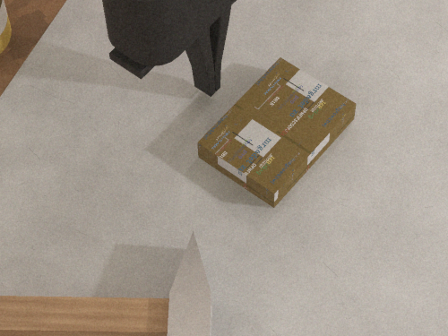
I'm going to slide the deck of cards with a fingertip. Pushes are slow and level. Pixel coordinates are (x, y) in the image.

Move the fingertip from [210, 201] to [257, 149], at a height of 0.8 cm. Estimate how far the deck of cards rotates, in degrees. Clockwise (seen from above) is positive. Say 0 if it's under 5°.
0
